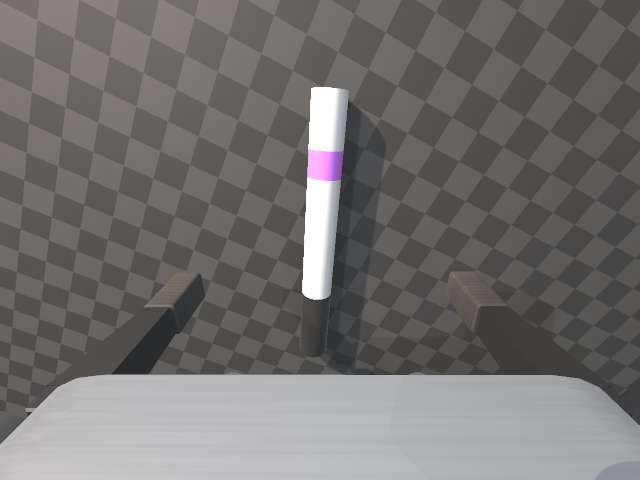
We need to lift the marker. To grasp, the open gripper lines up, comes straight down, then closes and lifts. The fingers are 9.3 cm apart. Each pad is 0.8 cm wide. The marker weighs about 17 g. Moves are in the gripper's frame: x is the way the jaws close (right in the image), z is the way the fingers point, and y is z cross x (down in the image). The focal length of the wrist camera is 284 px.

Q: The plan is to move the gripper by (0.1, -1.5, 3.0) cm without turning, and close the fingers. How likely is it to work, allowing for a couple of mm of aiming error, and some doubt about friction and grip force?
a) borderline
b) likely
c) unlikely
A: c

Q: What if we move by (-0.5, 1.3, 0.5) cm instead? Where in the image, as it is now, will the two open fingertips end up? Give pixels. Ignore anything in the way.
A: (202, 304) and (425, 304)

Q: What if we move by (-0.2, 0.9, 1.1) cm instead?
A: (213, 288) and (429, 287)

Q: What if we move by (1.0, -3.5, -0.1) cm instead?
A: (214, 196) and (496, 193)

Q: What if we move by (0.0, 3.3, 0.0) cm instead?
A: (216, 352) and (434, 352)

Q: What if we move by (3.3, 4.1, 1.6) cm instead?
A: (296, 339) and (488, 339)

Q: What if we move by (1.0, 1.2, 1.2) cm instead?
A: (241, 293) and (454, 292)
